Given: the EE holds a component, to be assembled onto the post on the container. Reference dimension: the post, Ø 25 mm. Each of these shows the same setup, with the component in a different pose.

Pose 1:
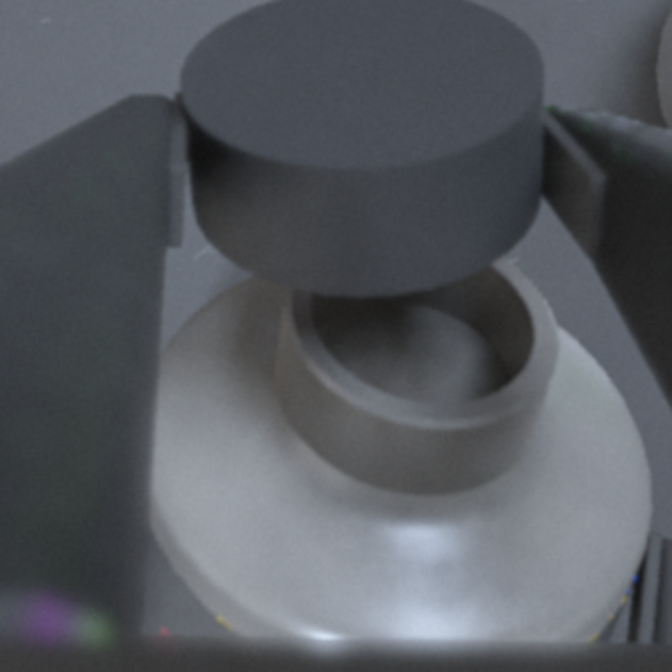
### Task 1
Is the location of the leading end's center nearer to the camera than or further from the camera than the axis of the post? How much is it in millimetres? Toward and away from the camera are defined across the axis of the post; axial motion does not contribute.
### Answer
nearer, 1.7 mm
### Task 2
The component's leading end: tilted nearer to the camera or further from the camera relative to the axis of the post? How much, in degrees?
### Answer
nearer, 5°
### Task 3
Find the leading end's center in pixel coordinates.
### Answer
(364, 190)
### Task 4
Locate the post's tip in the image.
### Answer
(422, 315)
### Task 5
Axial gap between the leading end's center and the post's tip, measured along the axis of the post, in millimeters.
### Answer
14.7 mm

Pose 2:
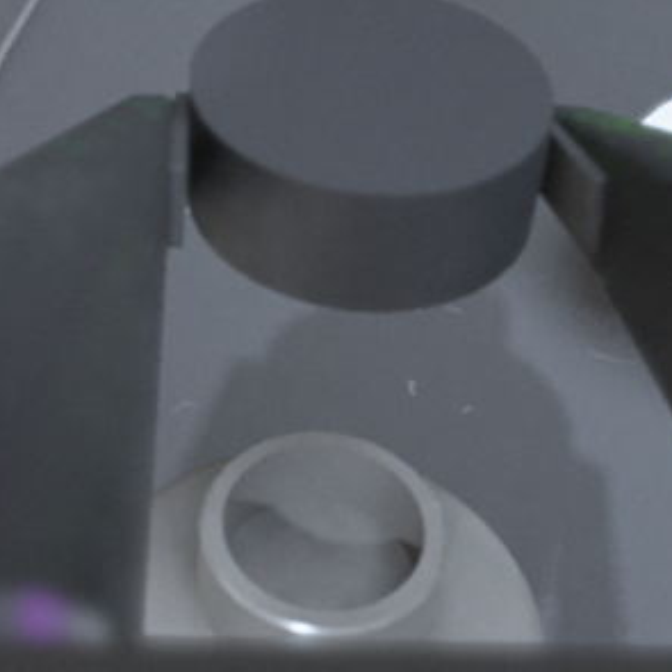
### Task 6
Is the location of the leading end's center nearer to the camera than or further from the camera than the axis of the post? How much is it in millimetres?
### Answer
nearer, 0.2 mm
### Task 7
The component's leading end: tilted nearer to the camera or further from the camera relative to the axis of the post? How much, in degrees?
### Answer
0°
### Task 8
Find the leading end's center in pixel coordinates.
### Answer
(358, 194)
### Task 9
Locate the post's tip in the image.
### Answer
(323, 523)
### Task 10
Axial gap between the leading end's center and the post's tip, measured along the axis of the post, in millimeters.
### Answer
43.0 mm

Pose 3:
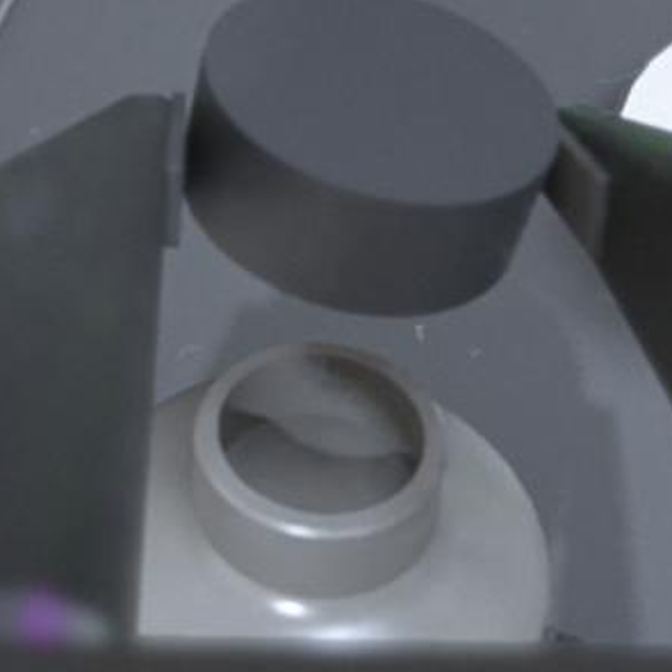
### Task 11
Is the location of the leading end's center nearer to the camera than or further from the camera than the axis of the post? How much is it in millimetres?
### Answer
nearer, 2.8 mm
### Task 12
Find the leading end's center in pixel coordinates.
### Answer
(348, 194)
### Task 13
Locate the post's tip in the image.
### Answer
(321, 429)
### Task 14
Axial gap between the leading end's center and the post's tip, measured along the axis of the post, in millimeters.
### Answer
32.2 mm
